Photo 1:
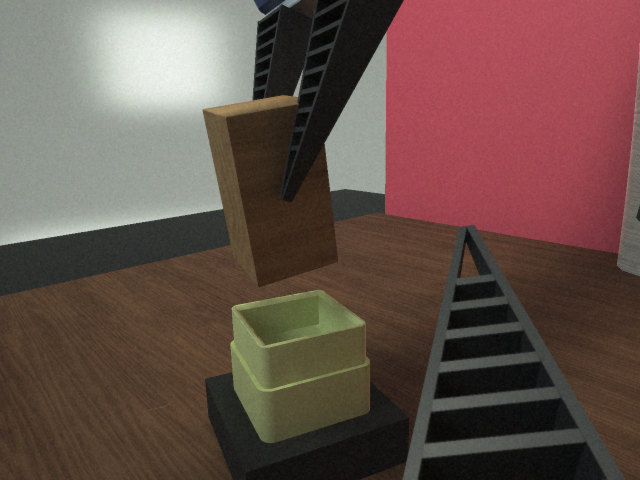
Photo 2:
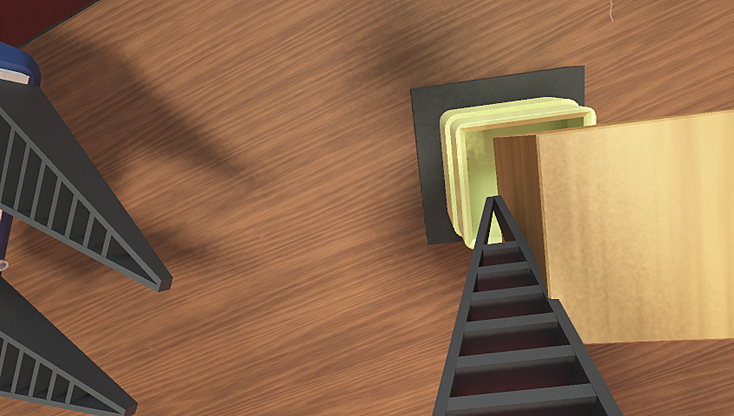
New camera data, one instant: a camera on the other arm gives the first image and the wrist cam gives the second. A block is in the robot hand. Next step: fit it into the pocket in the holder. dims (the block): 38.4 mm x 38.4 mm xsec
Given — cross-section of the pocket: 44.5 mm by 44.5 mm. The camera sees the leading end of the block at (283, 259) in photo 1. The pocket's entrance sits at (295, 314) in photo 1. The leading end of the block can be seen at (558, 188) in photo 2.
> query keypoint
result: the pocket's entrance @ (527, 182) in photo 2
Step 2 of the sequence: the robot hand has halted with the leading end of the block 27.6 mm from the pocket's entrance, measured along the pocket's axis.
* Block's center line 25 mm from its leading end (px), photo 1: (275, 210)
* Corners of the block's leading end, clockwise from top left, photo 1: (234, 257), (303, 237), (337, 262), (259, 287)
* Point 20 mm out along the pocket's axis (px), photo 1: (294, 275)
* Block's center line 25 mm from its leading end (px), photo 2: (581, 198)
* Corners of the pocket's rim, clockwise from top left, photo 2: (465, 133), (586, 117), (586, 229), (473, 241)
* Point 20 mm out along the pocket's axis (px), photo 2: (543, 195)
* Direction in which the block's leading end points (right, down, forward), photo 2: [0.18, -0.15, 0.97]
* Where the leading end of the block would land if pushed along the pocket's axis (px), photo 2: (533, 171)
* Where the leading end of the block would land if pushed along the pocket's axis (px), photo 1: (286, 314)
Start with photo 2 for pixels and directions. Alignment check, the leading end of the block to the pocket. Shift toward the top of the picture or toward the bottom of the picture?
Down
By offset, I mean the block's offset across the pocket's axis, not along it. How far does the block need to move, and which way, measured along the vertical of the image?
4.2 mm toward the bottom
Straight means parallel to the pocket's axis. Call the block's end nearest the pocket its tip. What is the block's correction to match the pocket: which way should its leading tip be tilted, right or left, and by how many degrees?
Left, 6 degrees
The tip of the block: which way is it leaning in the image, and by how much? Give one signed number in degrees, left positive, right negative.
-6°
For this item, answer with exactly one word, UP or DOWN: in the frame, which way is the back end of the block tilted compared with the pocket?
UP
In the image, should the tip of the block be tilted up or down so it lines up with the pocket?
up
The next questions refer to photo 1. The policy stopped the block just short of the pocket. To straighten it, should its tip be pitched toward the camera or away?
Its tip should be pitched toward the camera.
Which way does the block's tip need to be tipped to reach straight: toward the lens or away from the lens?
Toward the lens, by 8°.
